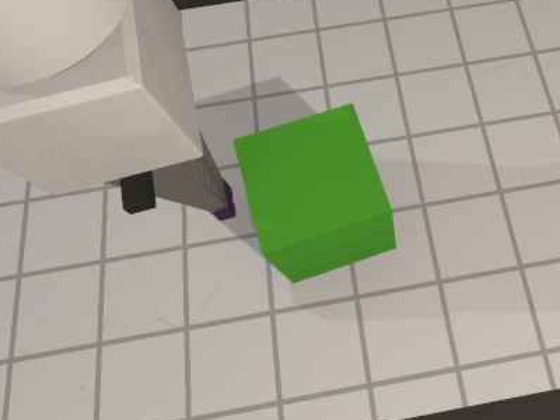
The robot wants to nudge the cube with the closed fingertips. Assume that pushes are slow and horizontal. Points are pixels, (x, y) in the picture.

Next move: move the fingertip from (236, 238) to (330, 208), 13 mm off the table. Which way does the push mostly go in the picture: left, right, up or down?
right

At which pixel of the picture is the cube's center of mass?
(321, 198)

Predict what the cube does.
It slides along with almost no turn.
